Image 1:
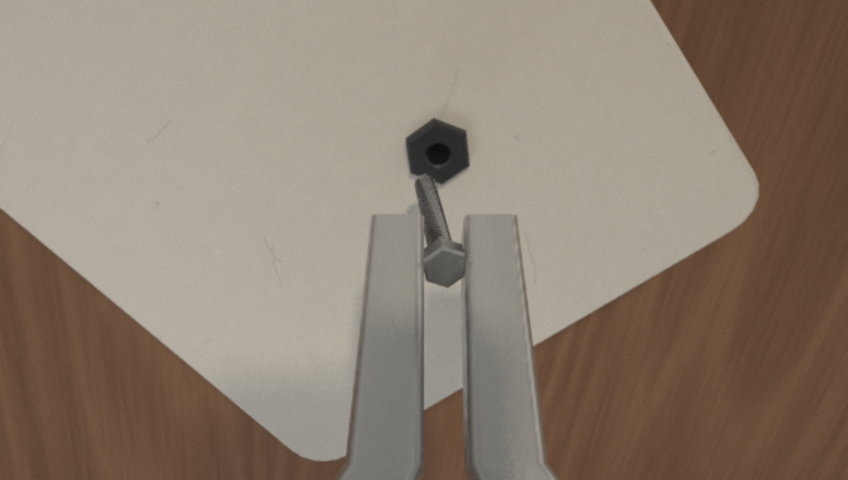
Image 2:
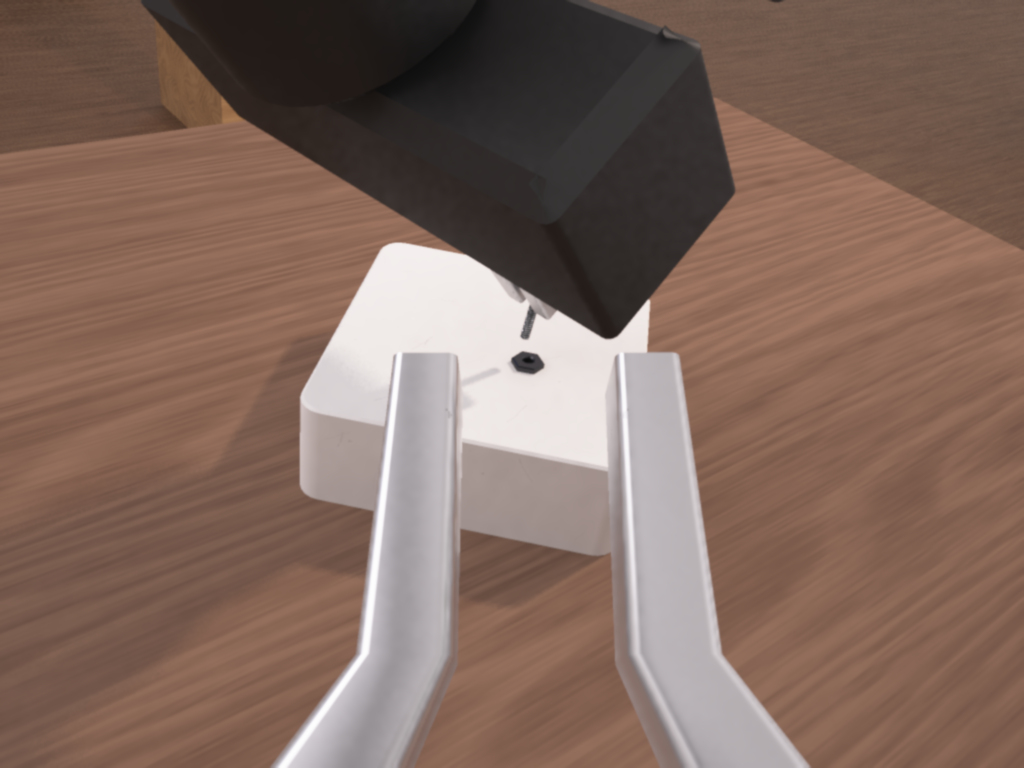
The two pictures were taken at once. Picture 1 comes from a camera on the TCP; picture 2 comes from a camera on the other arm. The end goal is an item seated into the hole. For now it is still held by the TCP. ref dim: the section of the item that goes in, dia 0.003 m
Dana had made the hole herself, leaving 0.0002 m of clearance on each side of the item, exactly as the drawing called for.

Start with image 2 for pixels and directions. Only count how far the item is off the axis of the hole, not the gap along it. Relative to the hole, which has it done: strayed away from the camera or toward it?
away
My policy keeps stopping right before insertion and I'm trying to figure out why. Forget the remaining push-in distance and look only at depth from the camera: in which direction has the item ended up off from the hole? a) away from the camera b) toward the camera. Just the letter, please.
a
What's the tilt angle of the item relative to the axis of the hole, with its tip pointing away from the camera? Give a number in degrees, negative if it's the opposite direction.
-1
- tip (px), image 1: (424, 183)
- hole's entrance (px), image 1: (438, 155)
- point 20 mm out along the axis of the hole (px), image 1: (444, 225)
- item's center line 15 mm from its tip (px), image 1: (436, 232)
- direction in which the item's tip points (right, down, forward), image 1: [-0.09, -0.45, 0.89]
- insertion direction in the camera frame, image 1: [-0.02, -0.52, 0.85]
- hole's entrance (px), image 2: (528, 359)
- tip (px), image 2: (524, 337)
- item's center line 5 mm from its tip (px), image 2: (528, 323)
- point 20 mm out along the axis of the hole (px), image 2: (538, 302)
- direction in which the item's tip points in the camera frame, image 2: [-0.24, 0.79, 0.57]
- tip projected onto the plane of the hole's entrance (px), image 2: (521, 357)
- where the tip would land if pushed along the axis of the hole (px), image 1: (423, 161)
